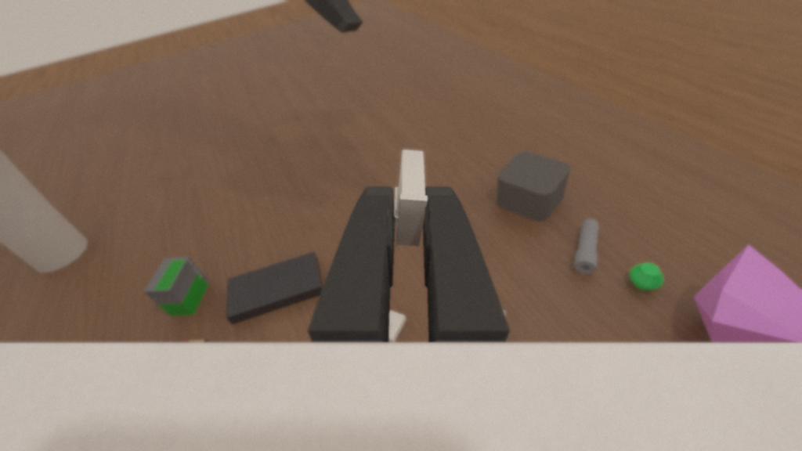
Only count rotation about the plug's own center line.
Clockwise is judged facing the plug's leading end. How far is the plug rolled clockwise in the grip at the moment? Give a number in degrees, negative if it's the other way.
-5
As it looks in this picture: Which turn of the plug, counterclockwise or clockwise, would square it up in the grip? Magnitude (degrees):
5° counterclockwise
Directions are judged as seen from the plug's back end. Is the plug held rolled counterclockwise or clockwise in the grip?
clockwise
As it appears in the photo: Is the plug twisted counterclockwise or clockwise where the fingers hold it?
clockwise
